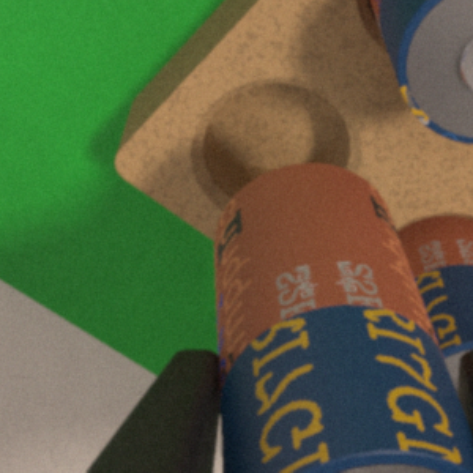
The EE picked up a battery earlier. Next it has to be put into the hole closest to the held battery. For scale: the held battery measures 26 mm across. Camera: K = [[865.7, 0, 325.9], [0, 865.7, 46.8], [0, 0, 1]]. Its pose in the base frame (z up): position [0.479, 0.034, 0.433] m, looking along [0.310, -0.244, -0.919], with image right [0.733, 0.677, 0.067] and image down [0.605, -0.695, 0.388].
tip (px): (304, 239)
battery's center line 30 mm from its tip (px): (335, 395)
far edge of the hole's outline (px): (280, 217)
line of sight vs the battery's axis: 36.0°
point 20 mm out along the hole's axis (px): (279, 217)
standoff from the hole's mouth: 33.1 mm
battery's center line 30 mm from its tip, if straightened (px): (315, 396)
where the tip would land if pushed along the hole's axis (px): (296, 130)
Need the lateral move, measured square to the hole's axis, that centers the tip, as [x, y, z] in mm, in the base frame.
[0.7, -6.0, 0.0]
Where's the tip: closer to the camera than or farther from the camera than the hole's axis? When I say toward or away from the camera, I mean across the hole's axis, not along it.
closer
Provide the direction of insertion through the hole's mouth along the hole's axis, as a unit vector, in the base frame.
[0.00, 0.00, -1.00]
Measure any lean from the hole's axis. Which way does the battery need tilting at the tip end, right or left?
Right
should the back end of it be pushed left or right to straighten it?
left
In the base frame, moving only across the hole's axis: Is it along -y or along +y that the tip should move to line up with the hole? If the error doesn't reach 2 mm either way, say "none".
-y
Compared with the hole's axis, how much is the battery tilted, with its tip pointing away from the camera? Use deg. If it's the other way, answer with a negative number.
-0.2
